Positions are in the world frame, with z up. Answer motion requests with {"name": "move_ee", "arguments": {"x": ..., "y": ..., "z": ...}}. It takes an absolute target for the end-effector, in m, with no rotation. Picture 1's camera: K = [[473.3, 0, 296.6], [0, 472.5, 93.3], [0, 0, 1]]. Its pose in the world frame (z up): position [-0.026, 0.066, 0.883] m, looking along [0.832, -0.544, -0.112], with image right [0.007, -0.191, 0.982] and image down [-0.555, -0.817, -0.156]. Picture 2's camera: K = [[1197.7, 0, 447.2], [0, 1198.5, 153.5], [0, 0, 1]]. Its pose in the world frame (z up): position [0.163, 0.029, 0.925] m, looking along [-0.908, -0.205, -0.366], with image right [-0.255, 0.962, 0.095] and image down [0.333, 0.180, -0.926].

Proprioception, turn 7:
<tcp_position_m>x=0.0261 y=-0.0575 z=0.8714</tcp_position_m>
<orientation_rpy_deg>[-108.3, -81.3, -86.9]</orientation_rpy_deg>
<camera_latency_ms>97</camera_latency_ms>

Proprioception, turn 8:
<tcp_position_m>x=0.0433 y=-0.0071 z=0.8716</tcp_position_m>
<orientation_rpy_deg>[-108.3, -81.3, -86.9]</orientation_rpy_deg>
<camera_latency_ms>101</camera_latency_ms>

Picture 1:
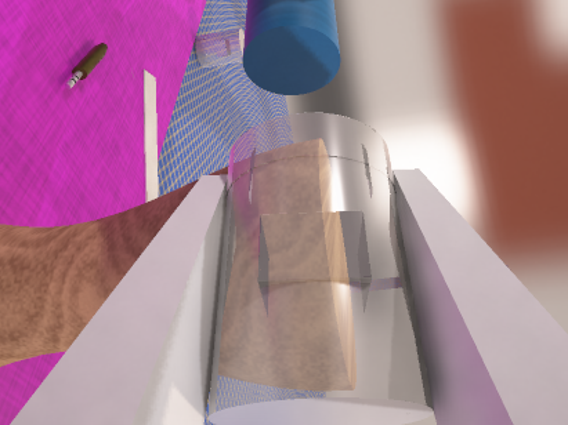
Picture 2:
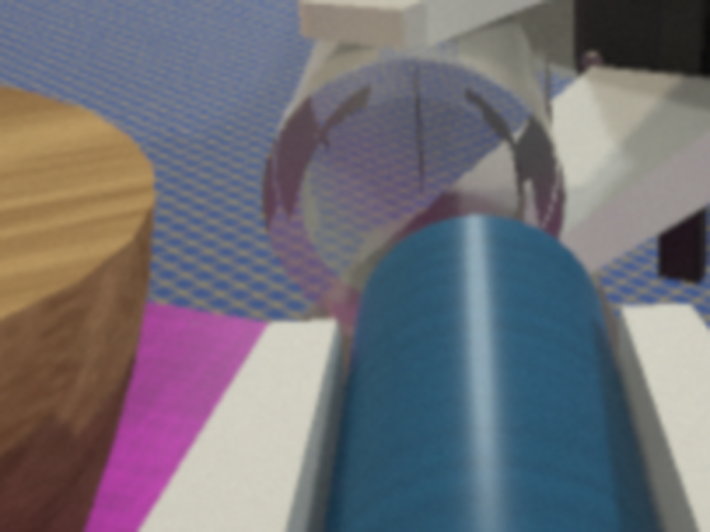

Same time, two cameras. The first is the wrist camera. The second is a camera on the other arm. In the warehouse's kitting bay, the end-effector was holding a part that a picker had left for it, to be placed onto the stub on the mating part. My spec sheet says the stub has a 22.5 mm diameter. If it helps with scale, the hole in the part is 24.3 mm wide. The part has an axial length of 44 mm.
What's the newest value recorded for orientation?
[-108.3, -81.3, -86.9]

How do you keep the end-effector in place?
{"name": "move_ee", "arguments": {"x": 0.0433, "y": -0.0071, "z": 0.8716}}

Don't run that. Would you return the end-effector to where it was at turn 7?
{"name": "move_ee", "arguments": {"x": 0.0261, "y": -0.0575, "z": 0.8714}}
